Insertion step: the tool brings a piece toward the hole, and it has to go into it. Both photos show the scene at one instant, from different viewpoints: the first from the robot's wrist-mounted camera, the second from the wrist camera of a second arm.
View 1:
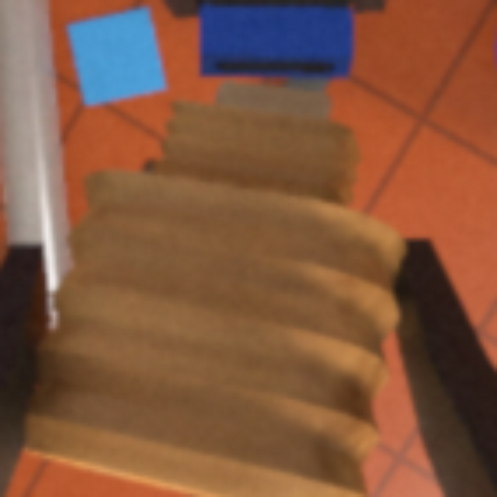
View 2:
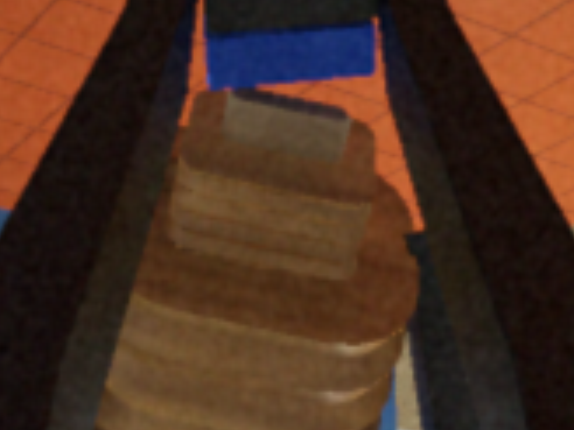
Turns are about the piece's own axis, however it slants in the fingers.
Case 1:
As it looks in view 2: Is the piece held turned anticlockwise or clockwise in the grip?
clockwise
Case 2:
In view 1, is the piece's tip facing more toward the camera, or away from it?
away
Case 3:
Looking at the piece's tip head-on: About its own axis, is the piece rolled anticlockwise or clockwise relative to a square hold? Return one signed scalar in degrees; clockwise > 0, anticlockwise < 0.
+12
